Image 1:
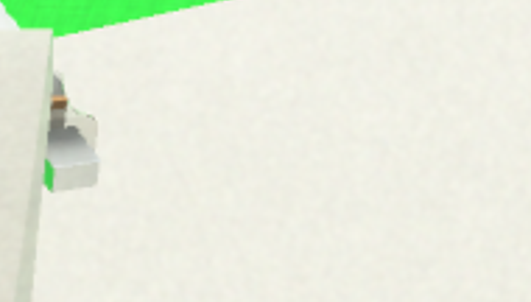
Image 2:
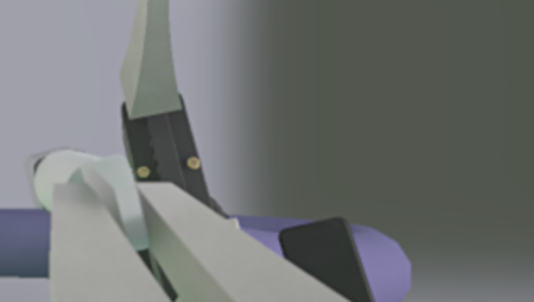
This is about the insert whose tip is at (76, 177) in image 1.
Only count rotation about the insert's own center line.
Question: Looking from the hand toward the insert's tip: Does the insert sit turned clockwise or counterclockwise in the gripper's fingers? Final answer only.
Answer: counterclockwise

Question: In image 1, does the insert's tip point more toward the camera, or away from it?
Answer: toward

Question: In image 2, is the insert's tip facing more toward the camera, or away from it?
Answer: away
